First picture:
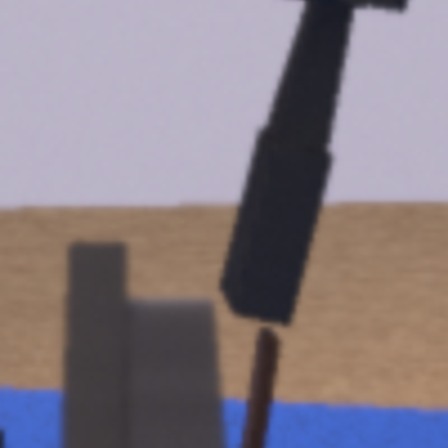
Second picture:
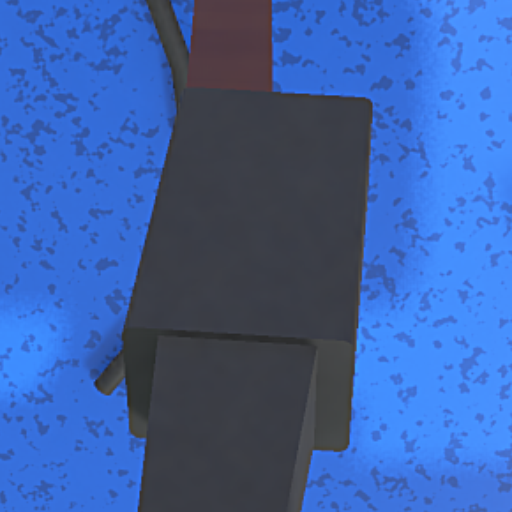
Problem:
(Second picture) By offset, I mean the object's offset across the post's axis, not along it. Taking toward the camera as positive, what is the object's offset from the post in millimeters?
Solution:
1.8 mm
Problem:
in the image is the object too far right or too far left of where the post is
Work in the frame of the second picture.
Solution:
too far right
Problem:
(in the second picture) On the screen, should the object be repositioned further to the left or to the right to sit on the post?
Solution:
It should be repositioned further to the left.
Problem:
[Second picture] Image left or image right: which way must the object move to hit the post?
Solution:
Image left
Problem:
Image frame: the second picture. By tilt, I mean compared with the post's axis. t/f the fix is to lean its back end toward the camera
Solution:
true
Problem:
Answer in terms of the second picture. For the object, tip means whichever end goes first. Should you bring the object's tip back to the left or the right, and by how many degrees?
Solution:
The left, 5°
